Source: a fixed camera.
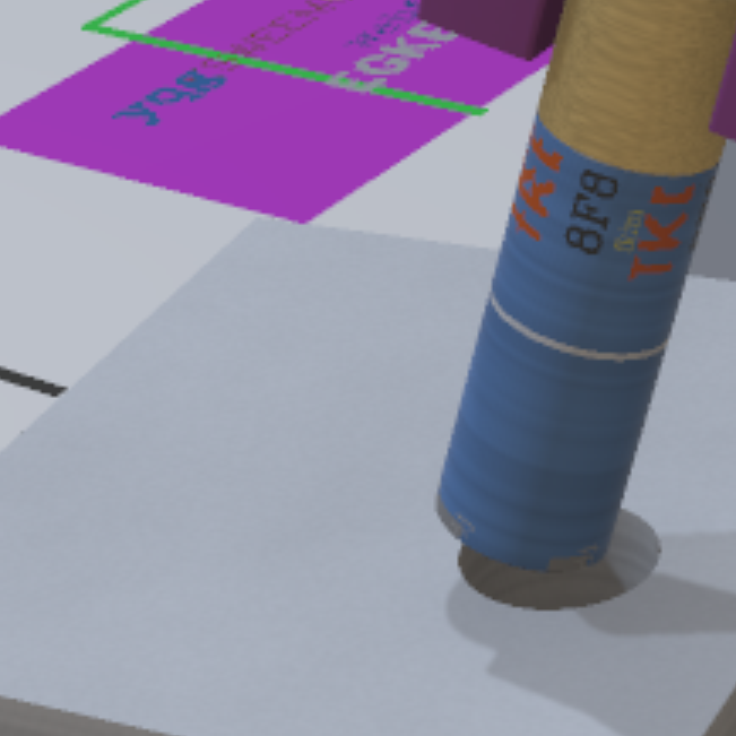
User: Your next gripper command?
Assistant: Swing the gripped object's top 18° to the left, pivoting on its tip. Shift the gripped object 2.8 mm to the right and 4.7 mm further from the camera. Then guide it straight in.
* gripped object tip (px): (521, 524)
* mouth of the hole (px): (559, 553)
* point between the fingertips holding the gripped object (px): (652, 66)
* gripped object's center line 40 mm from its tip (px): (644, 76)
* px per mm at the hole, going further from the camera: 6.6
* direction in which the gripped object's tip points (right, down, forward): [-0.19, 0.90, 0.39]
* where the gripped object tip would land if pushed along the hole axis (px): (528, 587)
